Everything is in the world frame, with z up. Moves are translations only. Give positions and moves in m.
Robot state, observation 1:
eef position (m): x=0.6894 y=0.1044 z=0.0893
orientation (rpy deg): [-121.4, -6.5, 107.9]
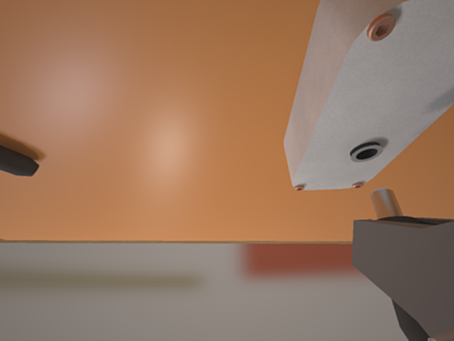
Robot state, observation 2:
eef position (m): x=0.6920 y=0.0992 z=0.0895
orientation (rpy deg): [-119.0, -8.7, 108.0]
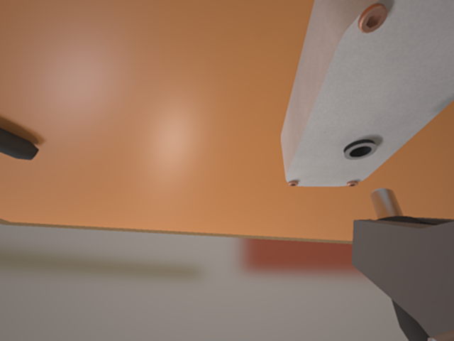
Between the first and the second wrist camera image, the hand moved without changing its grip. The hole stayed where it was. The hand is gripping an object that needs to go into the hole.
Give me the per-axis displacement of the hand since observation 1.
x=0.0026 y=-0.0052 z=0.0002
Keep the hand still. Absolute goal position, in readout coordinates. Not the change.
x=0.6920 y=0.0992 z=0.0895
